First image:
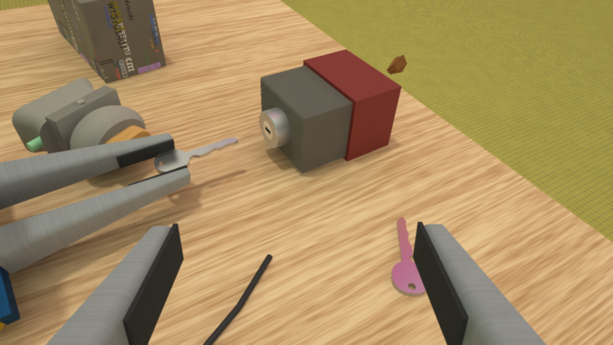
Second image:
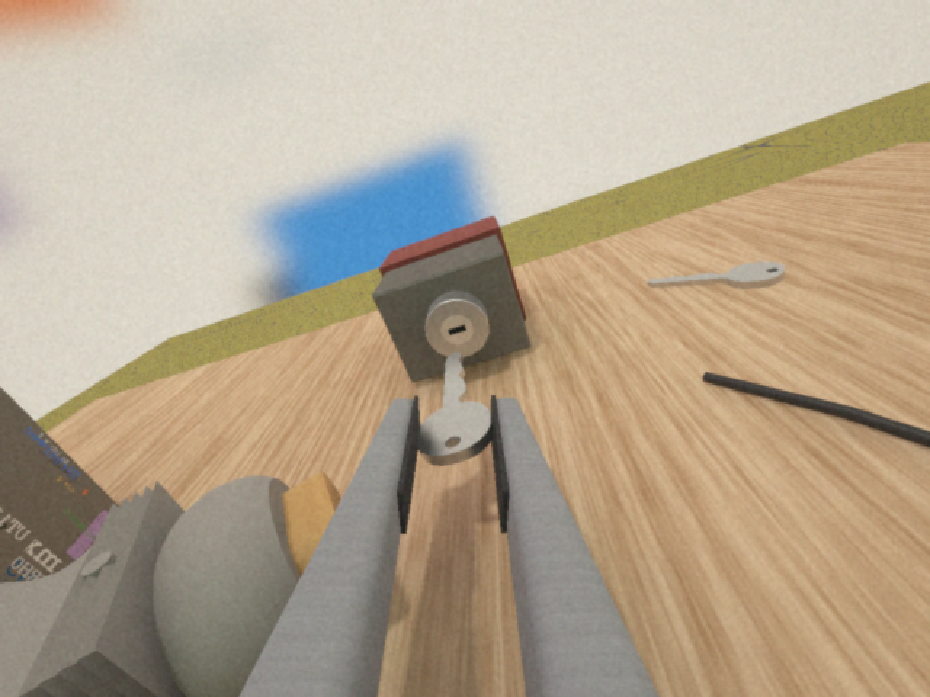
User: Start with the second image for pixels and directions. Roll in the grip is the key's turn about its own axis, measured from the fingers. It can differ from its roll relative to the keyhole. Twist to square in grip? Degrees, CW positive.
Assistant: +18.7°
